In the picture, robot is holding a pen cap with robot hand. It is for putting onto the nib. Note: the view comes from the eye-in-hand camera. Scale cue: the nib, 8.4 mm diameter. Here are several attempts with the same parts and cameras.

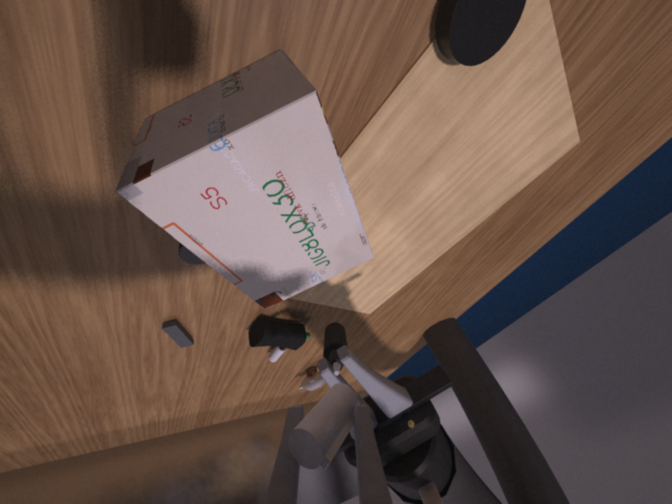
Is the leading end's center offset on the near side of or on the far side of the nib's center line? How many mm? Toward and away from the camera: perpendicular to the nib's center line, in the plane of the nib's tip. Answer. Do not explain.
2.4 mm to the near side
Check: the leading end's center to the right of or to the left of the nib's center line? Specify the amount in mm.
2.7 mm right
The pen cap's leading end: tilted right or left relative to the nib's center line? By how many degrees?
28 degrees right
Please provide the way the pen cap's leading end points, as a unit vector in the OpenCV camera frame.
[0.45, -0.06, 0.89]

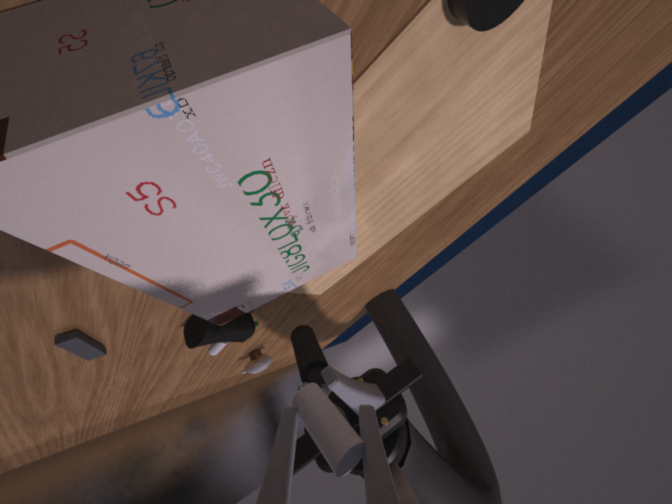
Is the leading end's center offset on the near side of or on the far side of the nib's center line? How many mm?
10.5 mm to the near side
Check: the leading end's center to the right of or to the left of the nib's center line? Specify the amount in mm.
7.4 mm left
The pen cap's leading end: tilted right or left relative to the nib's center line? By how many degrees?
18 degrees left
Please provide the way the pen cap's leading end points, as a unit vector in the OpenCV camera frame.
[-0.60, -0.32, 0.74]

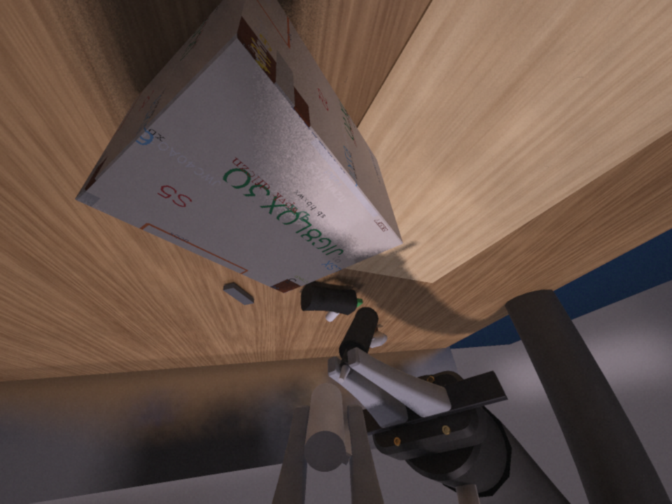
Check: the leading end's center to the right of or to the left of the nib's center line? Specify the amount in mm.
2.9 mm left
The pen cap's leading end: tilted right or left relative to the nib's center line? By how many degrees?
12 degrees left
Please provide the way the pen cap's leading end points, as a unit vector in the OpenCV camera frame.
[-0.02, -0.01, 1.00]

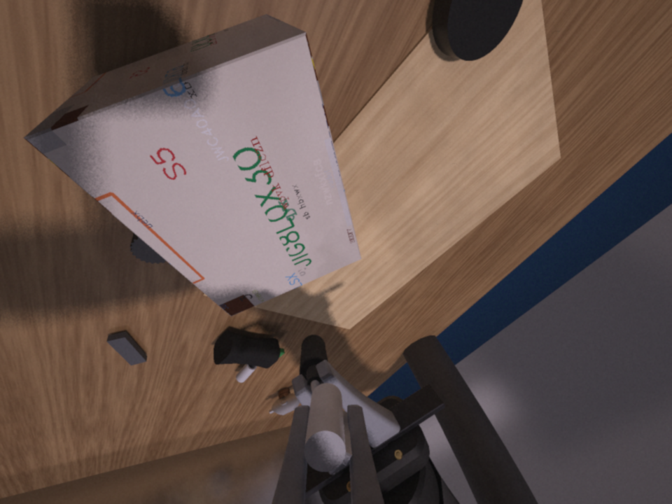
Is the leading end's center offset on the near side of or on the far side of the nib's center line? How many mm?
1.4 mm to the far side
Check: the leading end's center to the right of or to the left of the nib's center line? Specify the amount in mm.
4.7 mm right
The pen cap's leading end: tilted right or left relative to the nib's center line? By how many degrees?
5 degrees right
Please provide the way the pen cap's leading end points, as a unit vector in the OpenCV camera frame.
[-0.02, -0.01, 1.00]
